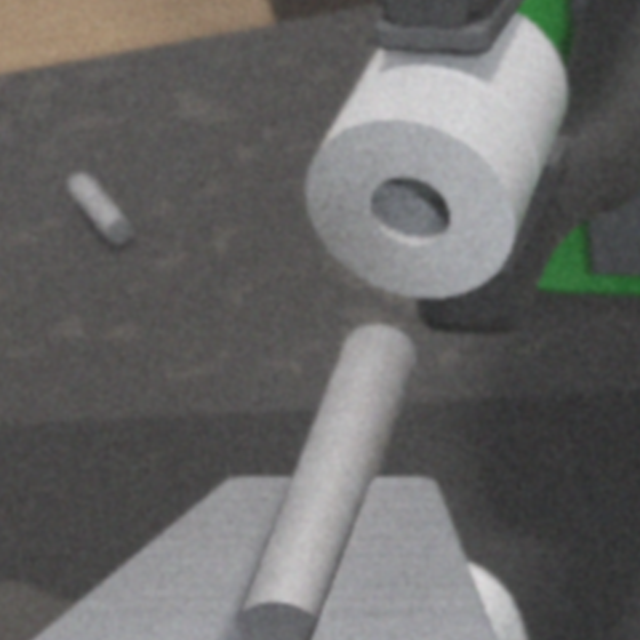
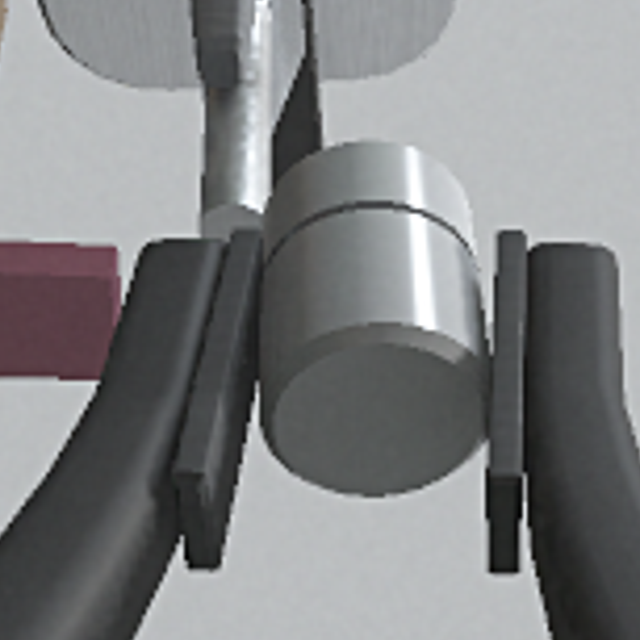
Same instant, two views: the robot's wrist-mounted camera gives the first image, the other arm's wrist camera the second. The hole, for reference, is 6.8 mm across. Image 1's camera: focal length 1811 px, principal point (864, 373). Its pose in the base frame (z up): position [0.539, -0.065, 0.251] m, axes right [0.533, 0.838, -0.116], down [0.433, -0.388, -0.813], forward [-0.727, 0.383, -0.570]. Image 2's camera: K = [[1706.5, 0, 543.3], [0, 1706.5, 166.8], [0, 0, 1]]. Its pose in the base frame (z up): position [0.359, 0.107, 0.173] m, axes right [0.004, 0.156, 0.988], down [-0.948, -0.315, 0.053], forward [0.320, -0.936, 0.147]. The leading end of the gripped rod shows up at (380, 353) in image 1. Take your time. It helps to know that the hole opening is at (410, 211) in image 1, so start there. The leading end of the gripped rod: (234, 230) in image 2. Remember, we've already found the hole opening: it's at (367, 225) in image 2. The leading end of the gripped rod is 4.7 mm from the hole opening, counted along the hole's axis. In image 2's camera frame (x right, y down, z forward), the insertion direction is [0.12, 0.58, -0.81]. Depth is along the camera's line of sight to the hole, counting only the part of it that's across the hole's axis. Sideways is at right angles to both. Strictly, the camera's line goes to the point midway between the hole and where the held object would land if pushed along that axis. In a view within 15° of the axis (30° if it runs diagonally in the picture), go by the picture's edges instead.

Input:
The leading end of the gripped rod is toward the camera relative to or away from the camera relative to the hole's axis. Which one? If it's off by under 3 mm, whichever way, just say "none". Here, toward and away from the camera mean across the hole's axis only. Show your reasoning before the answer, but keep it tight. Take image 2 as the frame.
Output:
Image 2: tip at (234, 230), hole at (367, 225)
Image 1: tip at (380, 353), hole at (410, 211)
Let g be the gap along the axis, d the offset away from image 2's camera, and s the offset to the right in image 2
s ≈ -11.4 mm
In image 2 it looks 0.4 mm out along the axis: 0.61 g - 0.79 d - 0.05 s = 0.4
In image 1 it looks 12.2 mm out along the axis: 0.59 g + 0.44 d - 0.67 s = 12.2
Solving: g = 4.8 mm, d = 3.9 mm
Final answer: Away
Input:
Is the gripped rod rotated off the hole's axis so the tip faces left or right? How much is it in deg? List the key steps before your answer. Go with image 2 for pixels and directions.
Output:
Tip at (234, 230)
20 mm back along its center line: (238, 94)
If it were straight, that would be at (239, 105)
The difference has a component of 0.7 px left
At about 10.47 px/mm, that's 0.7 / 10.47 = 0.1 mm
Its back end leans asin(0.1 / 20) = 0° that way
Final answer: 0°
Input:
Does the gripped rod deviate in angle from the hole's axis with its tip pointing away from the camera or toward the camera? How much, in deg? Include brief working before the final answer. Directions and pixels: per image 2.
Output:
Tip at (234, 230)
20 mm back along its center line: (238, 94)
If it were straight, that would be at (239, 105)
The difference has a component of 10.8 px toward the camera
At about 8.64 px/mm, that's 10.8 / 8.64 = 1.2 mm
Its back end leans asin(1.2 / 20) = 3° that way, so its tip points away from the camera
Final answer: Away, 3°
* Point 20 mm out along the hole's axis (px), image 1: (341, 352)
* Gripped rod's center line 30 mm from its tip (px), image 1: (293, 598)
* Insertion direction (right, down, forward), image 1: [0.06, -0.60, 0.79]
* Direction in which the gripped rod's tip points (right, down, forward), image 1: [0.00, -0.61, 0.80]
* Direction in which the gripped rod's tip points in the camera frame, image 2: [0.12, 0.63, -0.77]
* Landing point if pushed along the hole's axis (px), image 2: (233, 264)
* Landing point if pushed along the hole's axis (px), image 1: (395, 321)
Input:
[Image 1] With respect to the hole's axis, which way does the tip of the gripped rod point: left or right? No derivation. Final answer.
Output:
Left
